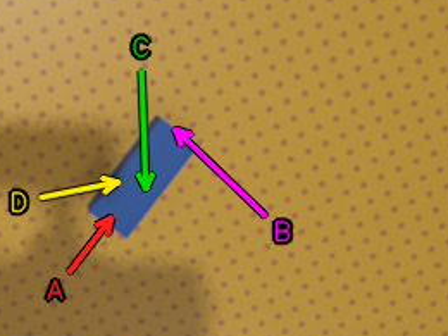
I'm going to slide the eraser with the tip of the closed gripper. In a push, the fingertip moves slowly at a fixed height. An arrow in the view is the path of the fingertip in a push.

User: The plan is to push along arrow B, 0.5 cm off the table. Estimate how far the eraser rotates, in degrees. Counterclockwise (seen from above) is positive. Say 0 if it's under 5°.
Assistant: 35
